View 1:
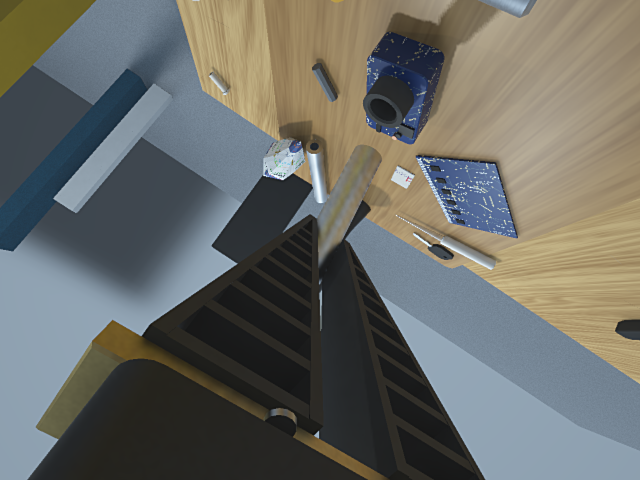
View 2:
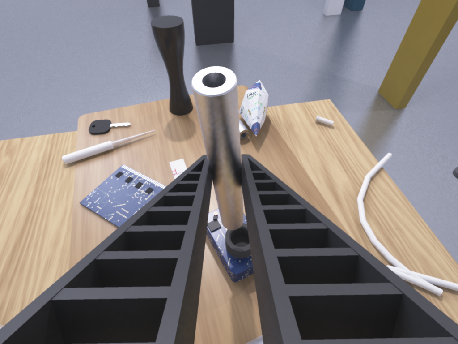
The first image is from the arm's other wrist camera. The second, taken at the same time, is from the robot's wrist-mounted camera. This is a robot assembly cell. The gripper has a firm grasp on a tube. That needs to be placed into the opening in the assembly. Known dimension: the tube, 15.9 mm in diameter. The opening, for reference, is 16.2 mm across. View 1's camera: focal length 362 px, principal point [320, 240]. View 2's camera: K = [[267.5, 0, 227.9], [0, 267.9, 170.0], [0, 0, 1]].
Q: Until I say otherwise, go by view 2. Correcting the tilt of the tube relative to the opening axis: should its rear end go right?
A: Yes
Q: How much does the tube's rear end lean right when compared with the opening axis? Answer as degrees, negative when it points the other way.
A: -3
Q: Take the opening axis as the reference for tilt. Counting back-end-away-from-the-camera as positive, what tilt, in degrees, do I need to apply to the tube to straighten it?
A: 7 degrees
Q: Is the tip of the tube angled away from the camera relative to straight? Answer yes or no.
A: yes
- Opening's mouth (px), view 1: [382, 111]
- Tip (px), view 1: [367, 155]
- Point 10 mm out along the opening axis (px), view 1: [372, 125]
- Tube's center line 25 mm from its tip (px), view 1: [348, 192]
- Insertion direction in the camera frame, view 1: [0.53, -0.82, 0.22]
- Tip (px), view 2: [232, 219]
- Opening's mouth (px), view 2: [240, 236]
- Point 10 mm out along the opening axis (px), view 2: [241, 230]
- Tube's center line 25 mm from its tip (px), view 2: [230, 203]
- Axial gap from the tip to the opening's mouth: 25.2 mm
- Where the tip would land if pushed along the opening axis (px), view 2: [232, 236]
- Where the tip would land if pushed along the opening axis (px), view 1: [391, 119]
